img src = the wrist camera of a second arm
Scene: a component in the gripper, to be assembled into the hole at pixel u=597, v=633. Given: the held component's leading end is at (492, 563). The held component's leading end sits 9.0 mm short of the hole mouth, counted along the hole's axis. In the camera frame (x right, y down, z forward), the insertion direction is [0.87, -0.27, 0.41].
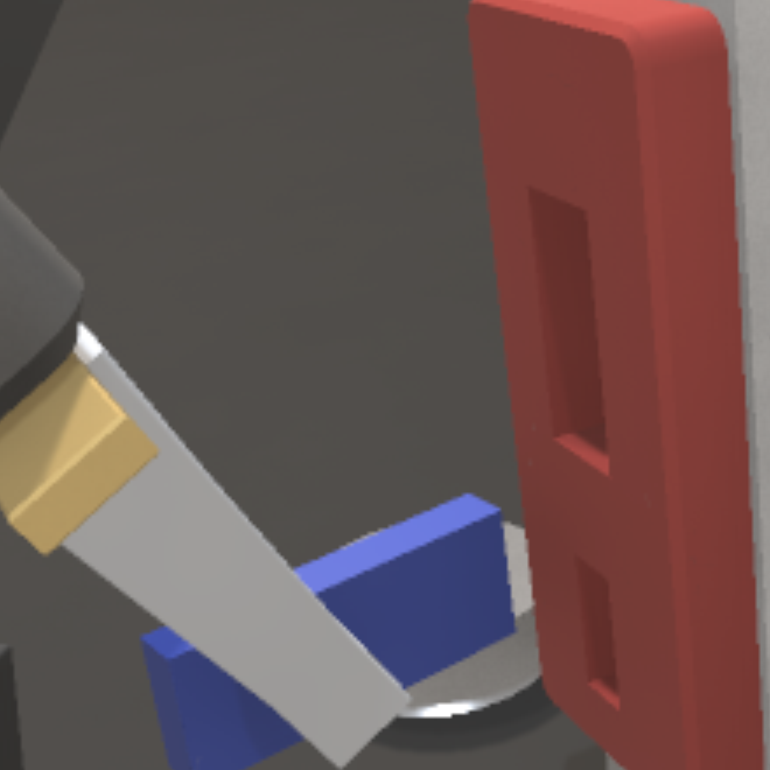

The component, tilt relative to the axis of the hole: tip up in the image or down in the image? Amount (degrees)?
6 degrees up
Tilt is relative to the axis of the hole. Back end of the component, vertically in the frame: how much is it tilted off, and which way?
6°, down
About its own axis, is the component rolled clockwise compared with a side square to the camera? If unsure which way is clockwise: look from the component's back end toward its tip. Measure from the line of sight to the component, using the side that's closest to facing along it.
yes
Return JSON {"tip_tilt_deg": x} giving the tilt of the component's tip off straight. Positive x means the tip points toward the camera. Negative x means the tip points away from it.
{"tip_tilt_deg": -8}
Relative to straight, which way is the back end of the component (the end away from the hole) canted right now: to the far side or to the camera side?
Camera side
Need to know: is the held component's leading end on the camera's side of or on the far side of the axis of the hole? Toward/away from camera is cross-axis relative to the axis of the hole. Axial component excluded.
far side
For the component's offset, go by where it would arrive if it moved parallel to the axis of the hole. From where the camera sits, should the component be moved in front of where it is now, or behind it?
in front
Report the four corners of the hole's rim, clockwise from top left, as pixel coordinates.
(575, 554), (607, 579), (620, 711), (588, 683)
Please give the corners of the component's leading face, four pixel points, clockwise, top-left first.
(468, 493), (501, 509), (516, 632), (484, 614)
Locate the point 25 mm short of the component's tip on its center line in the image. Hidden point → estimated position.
(366, 622)
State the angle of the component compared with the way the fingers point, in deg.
61
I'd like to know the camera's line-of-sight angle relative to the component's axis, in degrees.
61
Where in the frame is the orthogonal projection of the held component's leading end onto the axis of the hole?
(548, 651)
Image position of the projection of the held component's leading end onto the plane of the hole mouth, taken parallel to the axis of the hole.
(539, 546)
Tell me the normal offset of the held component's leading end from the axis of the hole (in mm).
19.6
